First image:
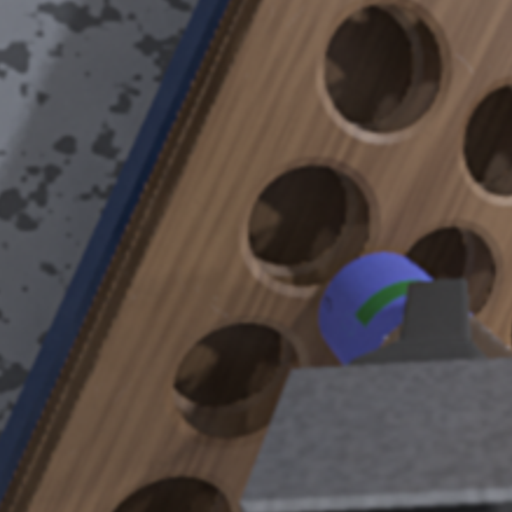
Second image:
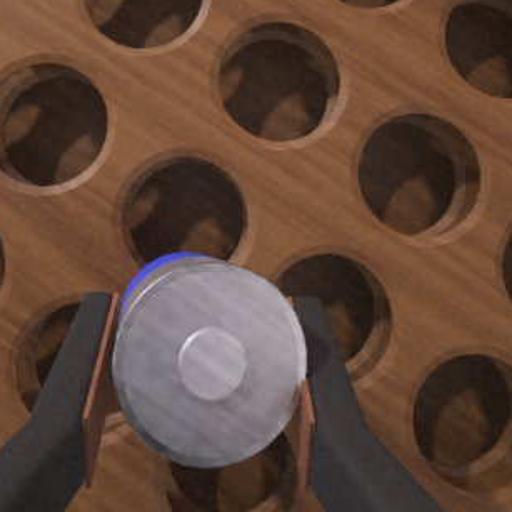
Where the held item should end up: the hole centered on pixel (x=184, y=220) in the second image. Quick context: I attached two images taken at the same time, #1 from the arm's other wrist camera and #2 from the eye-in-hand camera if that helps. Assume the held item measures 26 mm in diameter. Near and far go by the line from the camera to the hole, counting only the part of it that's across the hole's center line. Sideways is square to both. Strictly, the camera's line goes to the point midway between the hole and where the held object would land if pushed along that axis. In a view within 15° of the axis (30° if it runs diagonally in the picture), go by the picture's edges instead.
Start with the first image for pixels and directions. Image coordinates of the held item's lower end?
(373, 305)
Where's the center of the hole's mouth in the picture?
(448, 282)
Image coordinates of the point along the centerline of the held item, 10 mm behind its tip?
(392, 326)
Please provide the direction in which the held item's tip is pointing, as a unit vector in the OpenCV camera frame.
[-0.49, -0.36, 0.80]
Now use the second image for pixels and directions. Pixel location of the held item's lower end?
(183, 316)
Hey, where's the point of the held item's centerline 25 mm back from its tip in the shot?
(194, 334)
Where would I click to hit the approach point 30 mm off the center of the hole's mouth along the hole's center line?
(179, 220)
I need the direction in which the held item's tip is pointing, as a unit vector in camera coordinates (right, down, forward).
[-0.14, 0.18, 0.97]
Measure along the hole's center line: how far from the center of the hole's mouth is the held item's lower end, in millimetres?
1 mm
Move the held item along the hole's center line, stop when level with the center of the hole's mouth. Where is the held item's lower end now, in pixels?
(184, 315)
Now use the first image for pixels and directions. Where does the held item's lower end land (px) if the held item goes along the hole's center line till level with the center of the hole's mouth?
(371, 303)
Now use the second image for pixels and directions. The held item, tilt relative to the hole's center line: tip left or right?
Left
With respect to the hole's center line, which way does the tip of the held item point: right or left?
Left
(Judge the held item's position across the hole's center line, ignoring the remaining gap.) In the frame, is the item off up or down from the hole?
down
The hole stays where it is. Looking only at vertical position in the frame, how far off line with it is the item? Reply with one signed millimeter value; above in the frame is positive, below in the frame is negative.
-20 mm
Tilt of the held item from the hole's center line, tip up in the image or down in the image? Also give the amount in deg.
1° down
